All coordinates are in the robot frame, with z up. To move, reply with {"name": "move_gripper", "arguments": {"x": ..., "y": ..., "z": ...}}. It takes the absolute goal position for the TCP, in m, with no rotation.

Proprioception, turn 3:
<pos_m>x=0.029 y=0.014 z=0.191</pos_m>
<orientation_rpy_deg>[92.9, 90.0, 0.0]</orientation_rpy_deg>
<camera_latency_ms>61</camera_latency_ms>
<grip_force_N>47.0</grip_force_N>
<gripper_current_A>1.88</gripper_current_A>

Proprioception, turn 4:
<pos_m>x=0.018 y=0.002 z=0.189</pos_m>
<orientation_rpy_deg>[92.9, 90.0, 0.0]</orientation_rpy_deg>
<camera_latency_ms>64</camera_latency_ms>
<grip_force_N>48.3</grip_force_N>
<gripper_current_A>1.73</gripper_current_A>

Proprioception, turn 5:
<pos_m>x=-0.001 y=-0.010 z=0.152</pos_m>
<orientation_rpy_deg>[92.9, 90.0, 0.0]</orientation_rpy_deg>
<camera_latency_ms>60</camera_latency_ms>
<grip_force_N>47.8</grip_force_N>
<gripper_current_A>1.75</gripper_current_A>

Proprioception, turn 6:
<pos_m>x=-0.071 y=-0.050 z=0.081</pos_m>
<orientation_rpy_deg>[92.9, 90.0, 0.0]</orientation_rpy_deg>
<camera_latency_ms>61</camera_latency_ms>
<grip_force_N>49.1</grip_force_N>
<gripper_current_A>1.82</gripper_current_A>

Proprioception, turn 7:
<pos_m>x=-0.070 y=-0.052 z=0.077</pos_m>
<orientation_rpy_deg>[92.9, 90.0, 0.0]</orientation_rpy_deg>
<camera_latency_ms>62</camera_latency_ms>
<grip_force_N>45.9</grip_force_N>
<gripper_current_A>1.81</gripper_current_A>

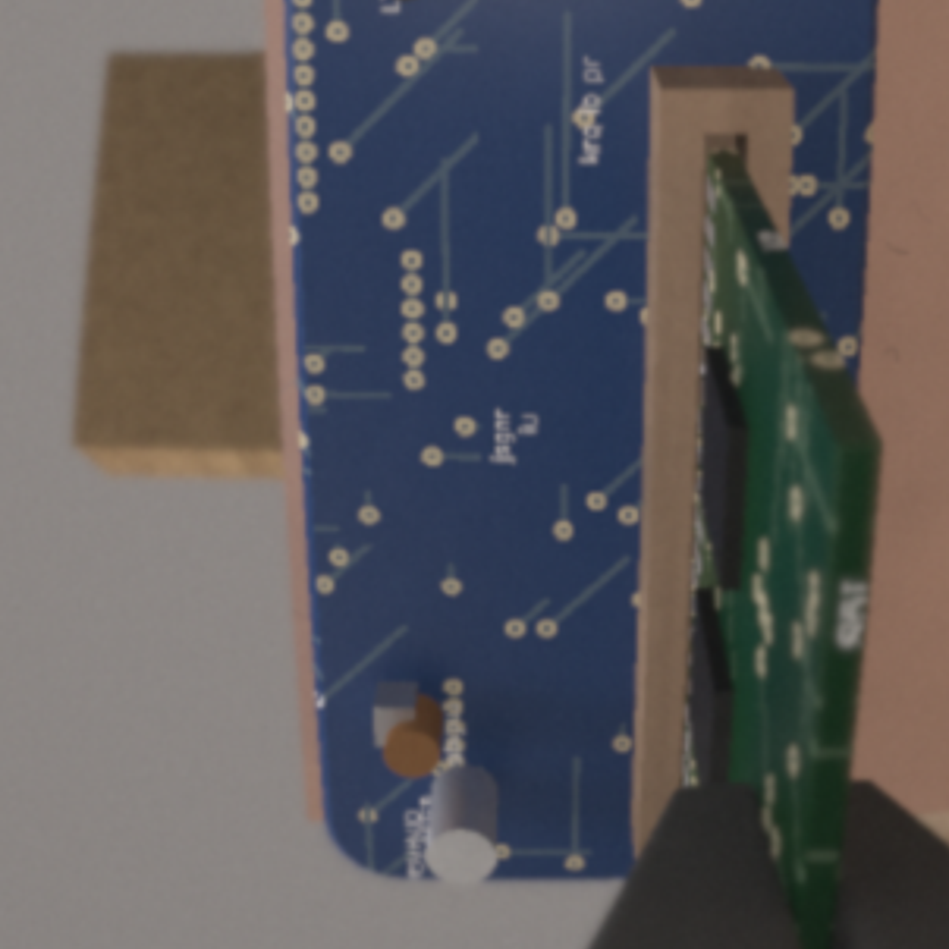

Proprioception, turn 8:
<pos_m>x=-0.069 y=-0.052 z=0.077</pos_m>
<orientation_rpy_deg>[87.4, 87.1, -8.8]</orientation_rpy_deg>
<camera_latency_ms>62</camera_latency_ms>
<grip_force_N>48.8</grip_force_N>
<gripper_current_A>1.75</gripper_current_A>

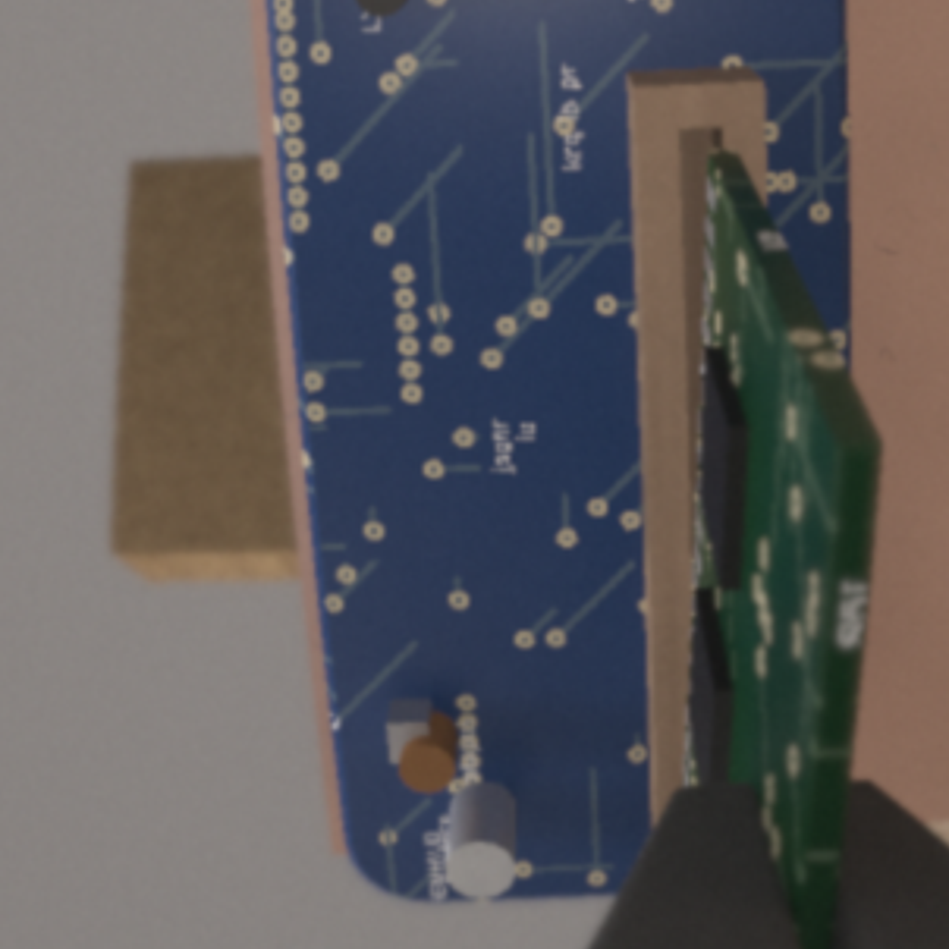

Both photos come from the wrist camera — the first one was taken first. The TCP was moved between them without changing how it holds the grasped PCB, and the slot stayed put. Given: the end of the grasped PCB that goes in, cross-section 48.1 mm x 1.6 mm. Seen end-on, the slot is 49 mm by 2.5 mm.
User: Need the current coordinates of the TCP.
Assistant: x=-0.069 y=-0.052 z=0.077
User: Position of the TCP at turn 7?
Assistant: x=-0.070 y=-0.052 z=0.077
